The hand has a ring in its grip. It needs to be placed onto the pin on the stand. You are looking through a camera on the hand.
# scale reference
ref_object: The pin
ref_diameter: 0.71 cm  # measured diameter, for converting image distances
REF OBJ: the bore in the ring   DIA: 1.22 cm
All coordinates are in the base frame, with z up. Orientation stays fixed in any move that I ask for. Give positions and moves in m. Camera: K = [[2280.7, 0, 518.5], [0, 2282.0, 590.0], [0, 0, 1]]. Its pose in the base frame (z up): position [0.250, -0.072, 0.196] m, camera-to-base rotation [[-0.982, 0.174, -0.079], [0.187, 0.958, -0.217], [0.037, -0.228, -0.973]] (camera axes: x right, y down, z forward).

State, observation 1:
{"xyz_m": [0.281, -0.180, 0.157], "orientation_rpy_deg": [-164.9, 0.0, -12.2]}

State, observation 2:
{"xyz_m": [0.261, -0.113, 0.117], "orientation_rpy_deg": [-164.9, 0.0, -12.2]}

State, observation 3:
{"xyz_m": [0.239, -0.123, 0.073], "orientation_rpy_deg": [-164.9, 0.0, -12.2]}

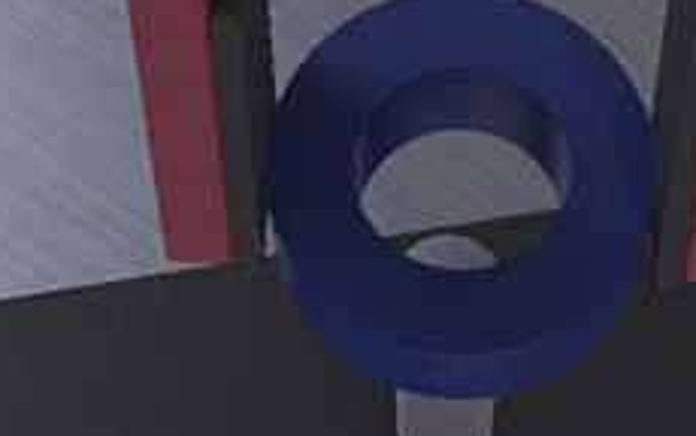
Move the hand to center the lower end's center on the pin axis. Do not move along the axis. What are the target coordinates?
[0.240, -0.122, 0.073]

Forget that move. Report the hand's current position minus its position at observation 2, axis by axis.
[-0.022, -0.010, -0.044]

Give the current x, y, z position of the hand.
[0.239, -0.123, 0.073]
